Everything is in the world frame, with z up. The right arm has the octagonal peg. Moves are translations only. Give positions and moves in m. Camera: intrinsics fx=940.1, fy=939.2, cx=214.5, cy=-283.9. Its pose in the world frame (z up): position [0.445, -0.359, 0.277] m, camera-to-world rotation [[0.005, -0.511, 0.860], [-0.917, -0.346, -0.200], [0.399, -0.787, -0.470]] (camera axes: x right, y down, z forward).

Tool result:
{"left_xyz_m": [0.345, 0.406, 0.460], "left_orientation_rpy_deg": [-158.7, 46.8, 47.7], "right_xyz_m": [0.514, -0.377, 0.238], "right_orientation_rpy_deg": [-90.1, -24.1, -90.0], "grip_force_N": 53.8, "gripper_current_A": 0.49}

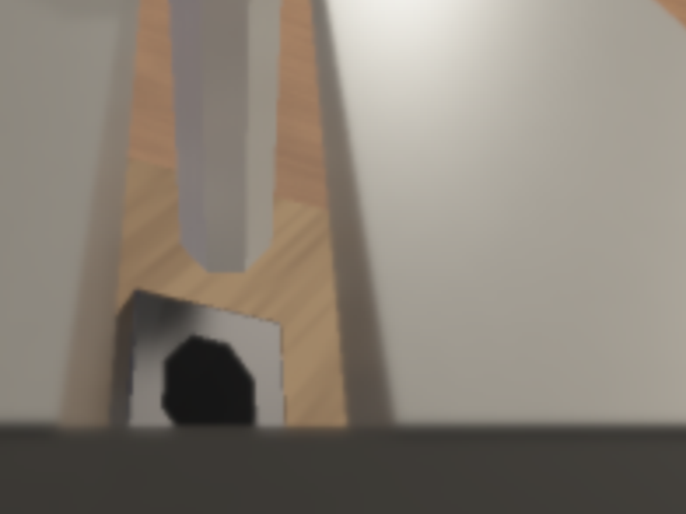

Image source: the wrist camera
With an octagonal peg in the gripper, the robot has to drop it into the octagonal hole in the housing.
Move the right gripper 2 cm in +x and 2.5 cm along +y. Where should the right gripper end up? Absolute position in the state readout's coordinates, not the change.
[0.534, -0.352, 0.238]
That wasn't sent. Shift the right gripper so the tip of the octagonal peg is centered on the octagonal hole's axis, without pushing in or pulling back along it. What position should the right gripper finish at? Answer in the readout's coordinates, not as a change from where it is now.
[0.499, -0.378, 0.238]
